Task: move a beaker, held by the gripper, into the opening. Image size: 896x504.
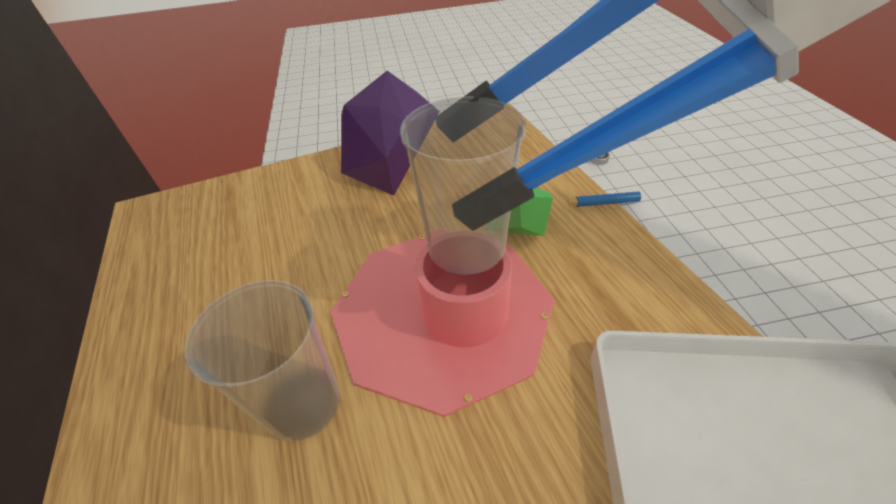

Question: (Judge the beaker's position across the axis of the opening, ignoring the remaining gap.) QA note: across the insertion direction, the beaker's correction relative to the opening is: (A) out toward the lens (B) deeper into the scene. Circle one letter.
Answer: A

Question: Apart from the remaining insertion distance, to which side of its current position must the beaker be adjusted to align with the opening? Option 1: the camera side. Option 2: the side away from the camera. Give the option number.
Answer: 1

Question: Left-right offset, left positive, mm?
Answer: -2.6 mm
